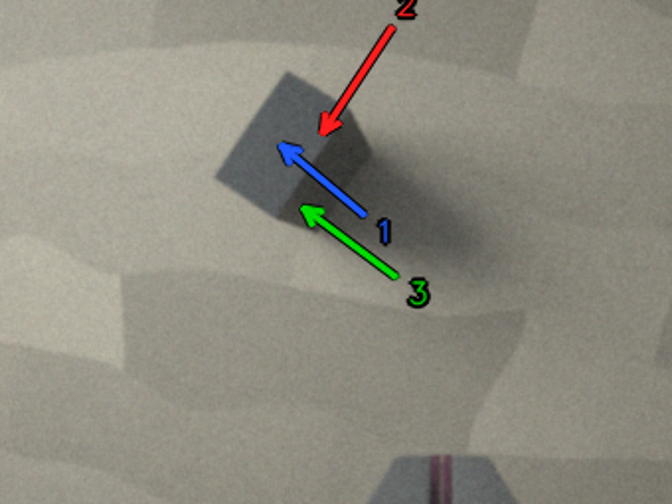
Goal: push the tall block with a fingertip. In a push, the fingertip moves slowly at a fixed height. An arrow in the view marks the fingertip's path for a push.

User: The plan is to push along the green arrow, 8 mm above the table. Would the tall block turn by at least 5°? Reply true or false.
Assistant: true
